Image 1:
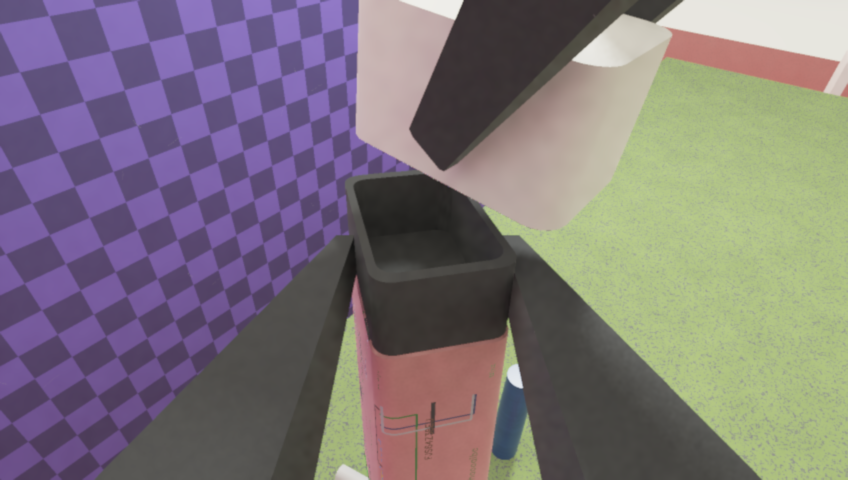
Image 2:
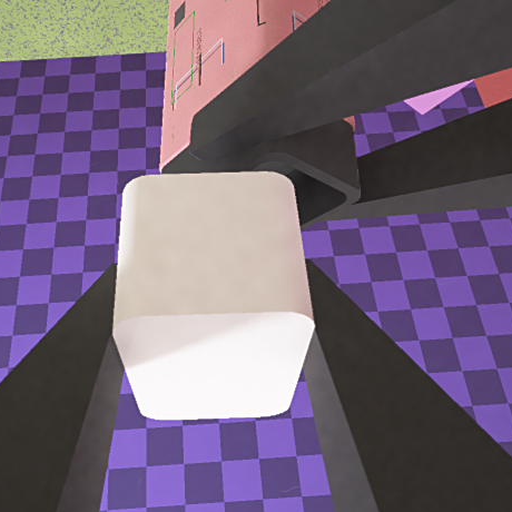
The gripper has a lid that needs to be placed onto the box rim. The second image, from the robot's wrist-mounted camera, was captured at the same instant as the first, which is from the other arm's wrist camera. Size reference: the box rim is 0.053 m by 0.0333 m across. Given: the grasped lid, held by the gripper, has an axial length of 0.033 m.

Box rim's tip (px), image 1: (420, 214)
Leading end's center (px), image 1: (481, 152)
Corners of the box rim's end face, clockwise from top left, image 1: (342, 176), (452, 166), (524, 264), (371, 285)
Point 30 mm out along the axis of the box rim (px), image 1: (421, 95)
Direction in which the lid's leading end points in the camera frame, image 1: [-0.11, 0.76, 0.64]
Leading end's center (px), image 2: (210, 250)
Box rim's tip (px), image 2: (253, 215)
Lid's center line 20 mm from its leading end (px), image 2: (212, 322)
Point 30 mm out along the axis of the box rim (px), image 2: (255, 318)
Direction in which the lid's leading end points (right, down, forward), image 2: [-0.03, -0.84, 0.55]
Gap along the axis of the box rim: 15.7 mm
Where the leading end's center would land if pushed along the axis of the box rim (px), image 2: (210, 196)
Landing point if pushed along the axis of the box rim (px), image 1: (477, 208)
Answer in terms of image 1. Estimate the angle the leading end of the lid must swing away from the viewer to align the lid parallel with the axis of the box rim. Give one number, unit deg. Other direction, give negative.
-7
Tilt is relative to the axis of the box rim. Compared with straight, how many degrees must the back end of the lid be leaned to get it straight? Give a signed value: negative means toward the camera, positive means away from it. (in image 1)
+7°
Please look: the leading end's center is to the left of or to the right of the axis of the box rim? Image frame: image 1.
Right
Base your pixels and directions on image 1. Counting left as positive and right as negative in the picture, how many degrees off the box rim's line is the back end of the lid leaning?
-6°
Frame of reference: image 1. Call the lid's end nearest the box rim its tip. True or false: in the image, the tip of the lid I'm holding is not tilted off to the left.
False
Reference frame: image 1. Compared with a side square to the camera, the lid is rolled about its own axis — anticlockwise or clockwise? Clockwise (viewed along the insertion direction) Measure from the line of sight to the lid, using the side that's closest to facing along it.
Clockwise
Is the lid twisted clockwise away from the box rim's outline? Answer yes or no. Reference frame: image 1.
No
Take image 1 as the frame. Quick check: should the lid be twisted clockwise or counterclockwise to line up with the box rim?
clockwise
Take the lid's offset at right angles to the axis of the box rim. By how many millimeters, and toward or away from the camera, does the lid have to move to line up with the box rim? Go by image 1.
4.1 mm toward the camera.
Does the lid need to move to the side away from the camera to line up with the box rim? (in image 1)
No
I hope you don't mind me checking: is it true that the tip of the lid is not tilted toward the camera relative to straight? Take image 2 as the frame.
Yes
